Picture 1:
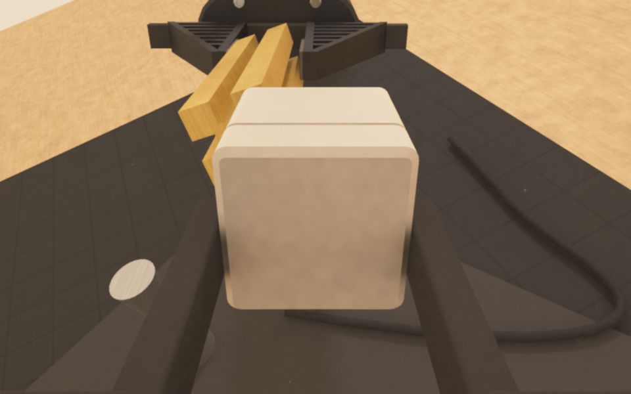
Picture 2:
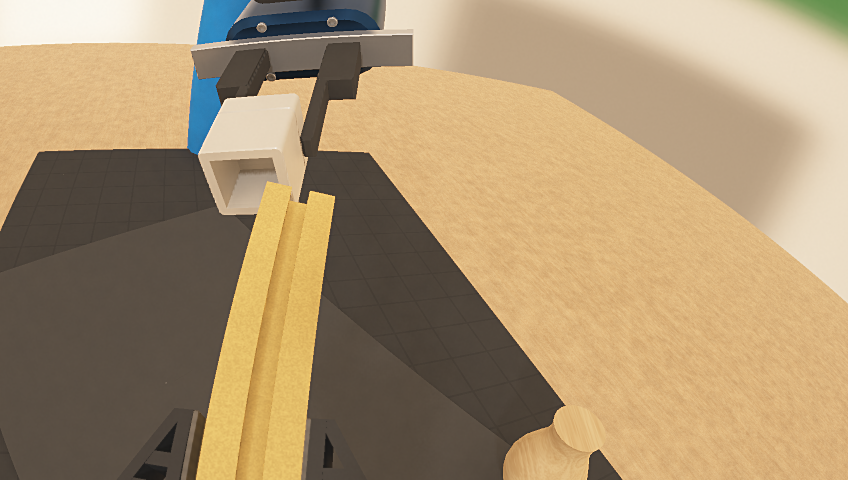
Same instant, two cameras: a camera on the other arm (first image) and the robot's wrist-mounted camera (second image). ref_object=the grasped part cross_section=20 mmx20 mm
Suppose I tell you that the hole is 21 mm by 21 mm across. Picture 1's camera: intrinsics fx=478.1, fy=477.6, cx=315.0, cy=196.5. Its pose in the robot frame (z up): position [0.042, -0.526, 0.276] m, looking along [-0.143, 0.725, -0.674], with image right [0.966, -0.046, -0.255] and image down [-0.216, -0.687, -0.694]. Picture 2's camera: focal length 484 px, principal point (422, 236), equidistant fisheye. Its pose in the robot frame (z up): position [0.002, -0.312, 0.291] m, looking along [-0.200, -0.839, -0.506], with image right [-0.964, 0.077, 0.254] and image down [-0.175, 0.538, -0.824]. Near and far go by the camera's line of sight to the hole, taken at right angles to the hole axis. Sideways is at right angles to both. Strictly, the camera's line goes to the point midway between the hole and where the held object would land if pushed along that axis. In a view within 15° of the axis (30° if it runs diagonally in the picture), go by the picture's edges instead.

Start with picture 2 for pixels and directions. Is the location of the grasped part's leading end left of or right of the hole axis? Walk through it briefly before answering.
Leading end at (296, 212), hole at (247, 184)
Gap along the axis ≈ 12.2 mm
Pushed straight in, it lands at (301, 184)
Its miss has a component of 52.3 px right
Scale that way ≈ 3.1 px/mm
Offset = 52.3 / 3.1 = 16.9 mm
=> right

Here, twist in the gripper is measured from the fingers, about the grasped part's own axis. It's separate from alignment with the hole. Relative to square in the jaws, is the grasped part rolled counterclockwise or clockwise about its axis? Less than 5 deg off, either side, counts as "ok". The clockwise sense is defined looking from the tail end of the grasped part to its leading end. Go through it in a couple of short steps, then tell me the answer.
Across its leading end, its midline runs from (263, 205) to (328, 219)
Square in the fingers, that would run from (264, 213) to (328, 212)
So it's rolled about 19° clockwise
=> clockwise

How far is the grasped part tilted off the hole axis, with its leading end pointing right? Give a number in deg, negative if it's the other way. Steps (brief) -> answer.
Leading end at (296, 212)
50 mm back along its center line: (266, 363)
If it were straight, that would be at (268, 365)
The difference has a component of 3.2 px left
At about 4.2 px/mm, that's 3.2 / 4.2 = 0.8 mm
Its tail end leans asin(0.8 / 50) = 1° that way, so its leading end points right
=> 1

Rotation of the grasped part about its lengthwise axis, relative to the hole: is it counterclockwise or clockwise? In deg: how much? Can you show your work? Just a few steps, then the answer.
Across its leading end, its midline runs from (263, 205) to (328, 219)
Matched to the hole, that would run from (264, 213) to (328, 212)
So it's rolled about 19° clockwise
=> clockwise, 19 deg

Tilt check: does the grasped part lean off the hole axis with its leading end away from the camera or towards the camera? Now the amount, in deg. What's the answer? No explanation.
0 deg
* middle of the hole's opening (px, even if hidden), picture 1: (315, 155)
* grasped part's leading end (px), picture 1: (237, 138)
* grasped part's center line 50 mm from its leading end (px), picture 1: (261, 81)
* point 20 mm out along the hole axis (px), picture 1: (315, 123)
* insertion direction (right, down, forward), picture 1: [0.00, 0.46, -0.89]
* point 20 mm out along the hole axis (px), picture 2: (233, 230)
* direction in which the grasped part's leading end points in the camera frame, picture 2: [-0.02, -0.74, 0.67]
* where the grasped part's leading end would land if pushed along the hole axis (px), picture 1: (228, 159)

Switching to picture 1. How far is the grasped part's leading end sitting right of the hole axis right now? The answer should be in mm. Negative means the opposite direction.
-17.2

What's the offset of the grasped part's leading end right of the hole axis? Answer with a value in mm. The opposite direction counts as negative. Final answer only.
-17.2

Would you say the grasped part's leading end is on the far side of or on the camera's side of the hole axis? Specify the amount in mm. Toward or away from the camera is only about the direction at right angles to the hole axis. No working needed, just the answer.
far side, 5.1 mm

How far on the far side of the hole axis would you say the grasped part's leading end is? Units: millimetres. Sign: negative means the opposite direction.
5.1
